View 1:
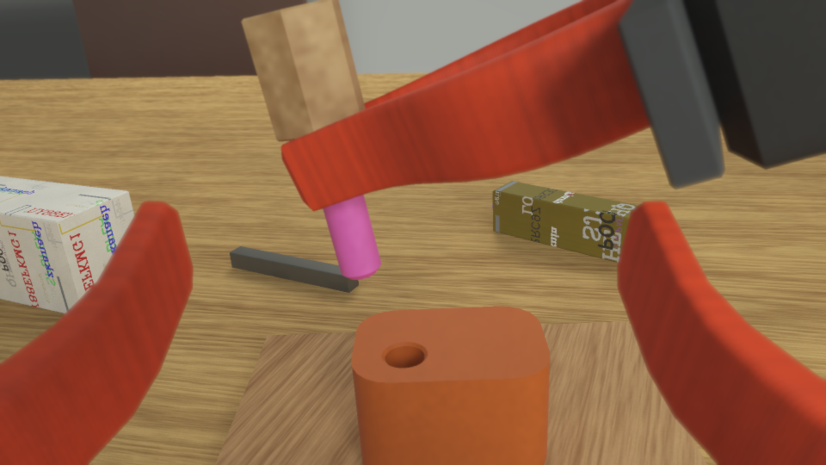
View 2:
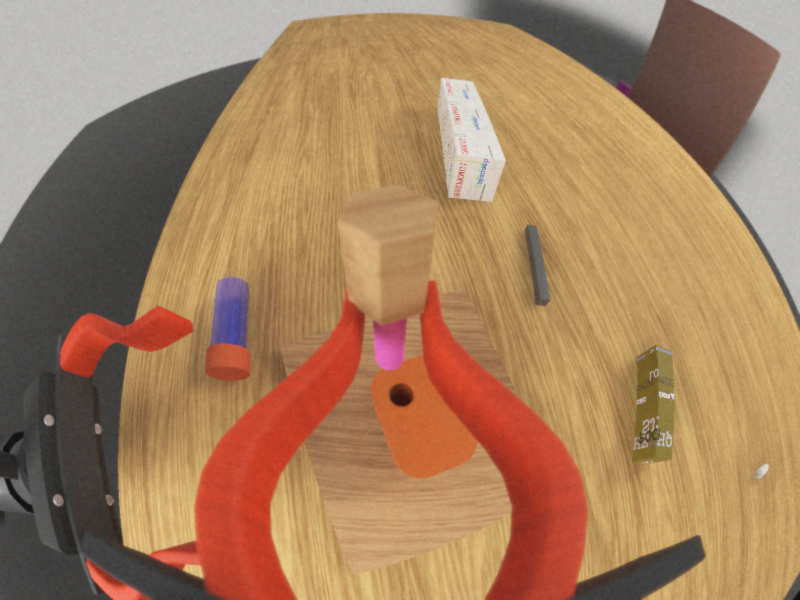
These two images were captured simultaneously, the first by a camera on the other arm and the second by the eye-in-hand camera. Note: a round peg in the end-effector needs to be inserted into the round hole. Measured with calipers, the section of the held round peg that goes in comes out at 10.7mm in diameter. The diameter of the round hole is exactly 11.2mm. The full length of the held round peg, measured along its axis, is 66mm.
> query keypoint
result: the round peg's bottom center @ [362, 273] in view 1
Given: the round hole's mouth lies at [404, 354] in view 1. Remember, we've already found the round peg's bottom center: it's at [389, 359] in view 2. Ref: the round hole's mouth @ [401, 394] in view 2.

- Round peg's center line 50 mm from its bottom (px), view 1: [310, 81]
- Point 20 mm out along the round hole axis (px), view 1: [400, 290]
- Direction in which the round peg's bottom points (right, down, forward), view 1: [0.22, 0.92, 0.34]
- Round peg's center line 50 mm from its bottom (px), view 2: [389, 263]
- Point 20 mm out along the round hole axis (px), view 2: [403, 383]
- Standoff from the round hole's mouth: 27 mm
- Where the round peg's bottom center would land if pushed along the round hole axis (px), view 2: [389, 378]
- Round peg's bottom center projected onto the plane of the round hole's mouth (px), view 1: [371, 361]
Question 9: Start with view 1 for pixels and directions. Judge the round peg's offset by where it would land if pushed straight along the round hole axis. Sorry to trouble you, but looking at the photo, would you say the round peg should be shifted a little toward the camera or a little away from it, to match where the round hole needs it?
away
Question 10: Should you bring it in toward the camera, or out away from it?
Out away from it
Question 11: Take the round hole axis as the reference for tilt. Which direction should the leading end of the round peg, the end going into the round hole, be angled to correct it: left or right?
left
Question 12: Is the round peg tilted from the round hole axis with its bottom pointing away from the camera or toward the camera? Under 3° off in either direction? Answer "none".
Toward
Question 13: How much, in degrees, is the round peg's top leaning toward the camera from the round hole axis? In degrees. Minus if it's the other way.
-4
